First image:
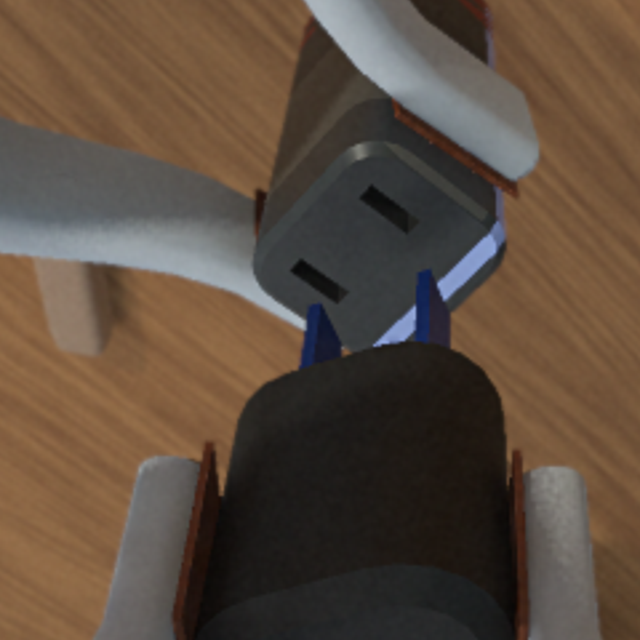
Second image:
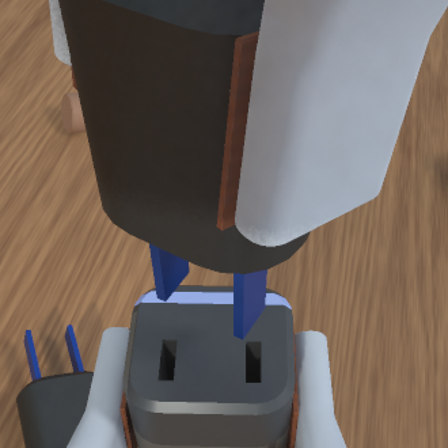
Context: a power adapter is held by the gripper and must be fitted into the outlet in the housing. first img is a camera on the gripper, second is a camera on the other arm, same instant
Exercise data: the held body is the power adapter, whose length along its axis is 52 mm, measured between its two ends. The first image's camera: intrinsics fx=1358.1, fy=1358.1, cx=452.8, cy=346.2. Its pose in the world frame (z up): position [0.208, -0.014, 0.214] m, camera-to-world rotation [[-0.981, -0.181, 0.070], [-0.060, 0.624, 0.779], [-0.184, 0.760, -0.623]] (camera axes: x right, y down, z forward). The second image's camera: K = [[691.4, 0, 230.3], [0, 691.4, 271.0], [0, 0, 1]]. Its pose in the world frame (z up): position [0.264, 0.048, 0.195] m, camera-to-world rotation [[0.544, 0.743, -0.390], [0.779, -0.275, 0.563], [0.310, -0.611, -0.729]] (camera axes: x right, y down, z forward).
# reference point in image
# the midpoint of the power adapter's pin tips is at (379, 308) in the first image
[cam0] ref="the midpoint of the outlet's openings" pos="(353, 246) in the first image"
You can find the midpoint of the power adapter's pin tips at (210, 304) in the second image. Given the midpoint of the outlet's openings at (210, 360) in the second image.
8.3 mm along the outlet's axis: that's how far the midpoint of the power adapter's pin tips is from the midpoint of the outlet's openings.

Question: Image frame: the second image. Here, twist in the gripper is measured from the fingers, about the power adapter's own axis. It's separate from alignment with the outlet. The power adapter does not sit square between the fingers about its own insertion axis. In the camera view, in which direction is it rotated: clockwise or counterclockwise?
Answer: Counterclockwise

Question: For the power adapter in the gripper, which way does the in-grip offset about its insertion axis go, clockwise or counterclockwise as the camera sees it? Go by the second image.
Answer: counterclockwise

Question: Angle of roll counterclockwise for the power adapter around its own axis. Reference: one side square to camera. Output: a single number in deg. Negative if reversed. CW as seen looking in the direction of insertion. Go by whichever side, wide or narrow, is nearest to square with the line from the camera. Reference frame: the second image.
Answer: -34

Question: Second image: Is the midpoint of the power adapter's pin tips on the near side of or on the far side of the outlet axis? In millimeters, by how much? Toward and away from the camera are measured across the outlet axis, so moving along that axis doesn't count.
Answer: 4.3 mm to the far side

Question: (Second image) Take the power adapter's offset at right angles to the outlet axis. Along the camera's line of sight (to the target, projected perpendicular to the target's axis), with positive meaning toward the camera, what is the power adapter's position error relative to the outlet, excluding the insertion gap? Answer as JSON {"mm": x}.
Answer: {"mm": -4.3}

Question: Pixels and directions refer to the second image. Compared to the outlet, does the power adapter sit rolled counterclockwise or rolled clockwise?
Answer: Clockwise
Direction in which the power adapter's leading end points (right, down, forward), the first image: [0.00, -0.58, 0.81]
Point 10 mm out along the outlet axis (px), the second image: (208, 322)
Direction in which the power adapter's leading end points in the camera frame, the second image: [0.00, 0.63, 0.78]
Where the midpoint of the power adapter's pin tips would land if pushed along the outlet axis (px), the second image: (212, 336)
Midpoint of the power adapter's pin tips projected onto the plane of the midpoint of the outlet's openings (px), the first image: (382, 267)

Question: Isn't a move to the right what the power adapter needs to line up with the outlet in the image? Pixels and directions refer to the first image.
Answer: No

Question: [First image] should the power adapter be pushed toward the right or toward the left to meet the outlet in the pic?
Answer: toward the left

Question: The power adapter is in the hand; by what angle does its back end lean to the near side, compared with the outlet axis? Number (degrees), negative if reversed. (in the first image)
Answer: 0
